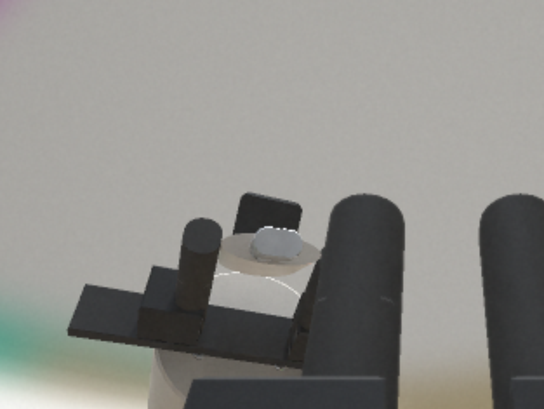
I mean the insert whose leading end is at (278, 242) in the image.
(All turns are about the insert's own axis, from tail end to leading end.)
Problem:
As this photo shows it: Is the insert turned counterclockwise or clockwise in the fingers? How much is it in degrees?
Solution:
counterclockwise, 4°
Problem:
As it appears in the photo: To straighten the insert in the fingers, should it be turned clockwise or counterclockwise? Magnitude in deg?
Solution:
clockwise, 4°
